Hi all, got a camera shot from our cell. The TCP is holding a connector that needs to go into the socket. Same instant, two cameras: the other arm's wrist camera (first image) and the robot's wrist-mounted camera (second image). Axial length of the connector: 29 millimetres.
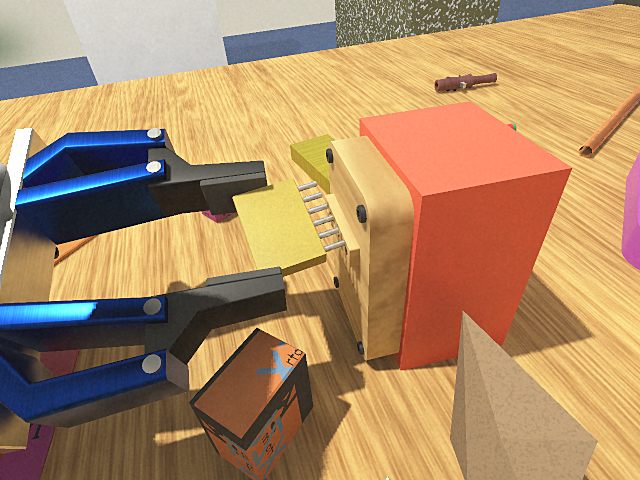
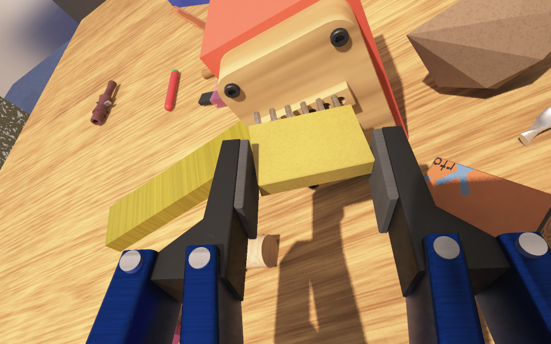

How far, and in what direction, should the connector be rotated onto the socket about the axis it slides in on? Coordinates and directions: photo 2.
22 degrees counterclockwise

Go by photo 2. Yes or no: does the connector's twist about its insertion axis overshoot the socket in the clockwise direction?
Yes

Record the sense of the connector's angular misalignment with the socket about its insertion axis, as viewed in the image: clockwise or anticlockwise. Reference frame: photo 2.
clockwise

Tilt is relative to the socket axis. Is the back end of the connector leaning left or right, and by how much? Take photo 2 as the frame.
Right, 8°

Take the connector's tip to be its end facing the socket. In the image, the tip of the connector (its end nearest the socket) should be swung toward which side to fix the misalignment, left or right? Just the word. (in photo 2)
right

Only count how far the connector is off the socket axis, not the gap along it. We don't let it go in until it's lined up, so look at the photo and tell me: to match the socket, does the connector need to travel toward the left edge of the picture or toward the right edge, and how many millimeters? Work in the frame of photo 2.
Toward the right edge, 3.0 mm

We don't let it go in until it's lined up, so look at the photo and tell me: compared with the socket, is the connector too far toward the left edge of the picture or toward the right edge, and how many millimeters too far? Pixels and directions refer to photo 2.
Toward the left edge, 3.0 mm

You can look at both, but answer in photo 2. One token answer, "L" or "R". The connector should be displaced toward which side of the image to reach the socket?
R

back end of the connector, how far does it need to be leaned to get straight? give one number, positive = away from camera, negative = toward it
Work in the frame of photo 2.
-2°

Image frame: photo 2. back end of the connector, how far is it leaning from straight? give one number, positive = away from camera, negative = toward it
+2°

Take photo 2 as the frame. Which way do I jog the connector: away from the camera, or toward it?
away

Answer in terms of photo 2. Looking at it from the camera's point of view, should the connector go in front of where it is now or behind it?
behind
